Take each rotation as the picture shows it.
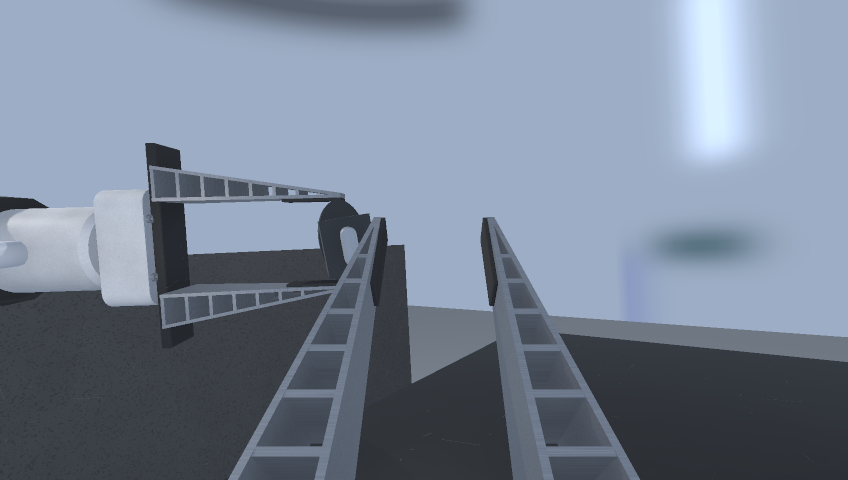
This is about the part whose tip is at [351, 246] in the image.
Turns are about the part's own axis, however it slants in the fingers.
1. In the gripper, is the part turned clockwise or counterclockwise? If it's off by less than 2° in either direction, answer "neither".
Counterclockwise

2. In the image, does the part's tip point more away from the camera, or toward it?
Toward
